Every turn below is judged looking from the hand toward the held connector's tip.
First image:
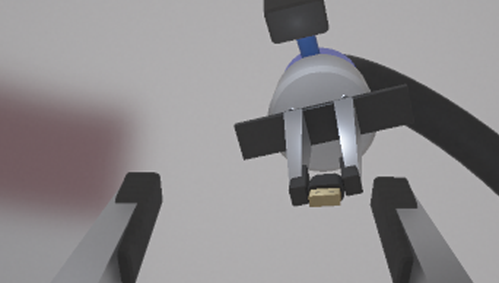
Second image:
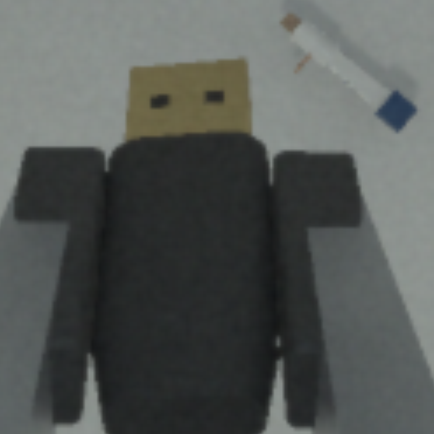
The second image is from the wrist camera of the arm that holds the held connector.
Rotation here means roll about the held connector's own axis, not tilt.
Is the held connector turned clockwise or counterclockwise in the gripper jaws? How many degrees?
7.8° counterclockwise
